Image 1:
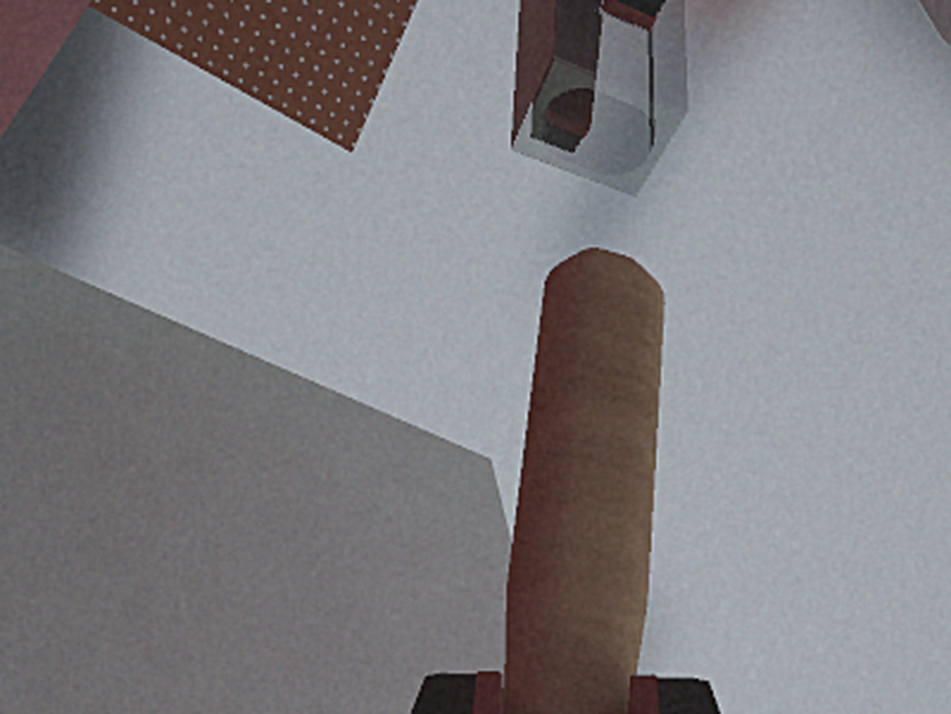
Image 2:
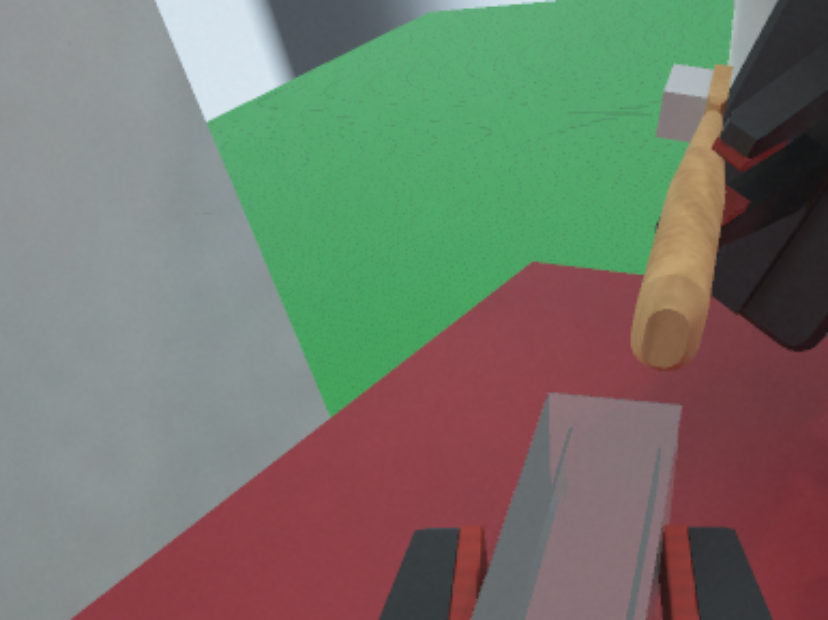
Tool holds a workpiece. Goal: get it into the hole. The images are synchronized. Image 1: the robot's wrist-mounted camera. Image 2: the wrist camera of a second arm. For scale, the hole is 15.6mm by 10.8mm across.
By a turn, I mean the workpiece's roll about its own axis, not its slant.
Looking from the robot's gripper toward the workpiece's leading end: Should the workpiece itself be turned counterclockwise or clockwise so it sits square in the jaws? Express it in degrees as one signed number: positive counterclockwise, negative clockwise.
17.1
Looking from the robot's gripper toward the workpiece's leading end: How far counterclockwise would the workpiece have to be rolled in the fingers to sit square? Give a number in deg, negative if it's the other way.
17.1
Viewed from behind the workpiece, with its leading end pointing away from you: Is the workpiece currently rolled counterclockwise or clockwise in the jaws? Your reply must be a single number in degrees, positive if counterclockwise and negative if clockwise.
-17.1
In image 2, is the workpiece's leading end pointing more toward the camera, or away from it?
toward
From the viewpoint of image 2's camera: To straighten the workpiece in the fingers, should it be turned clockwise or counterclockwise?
clockwise
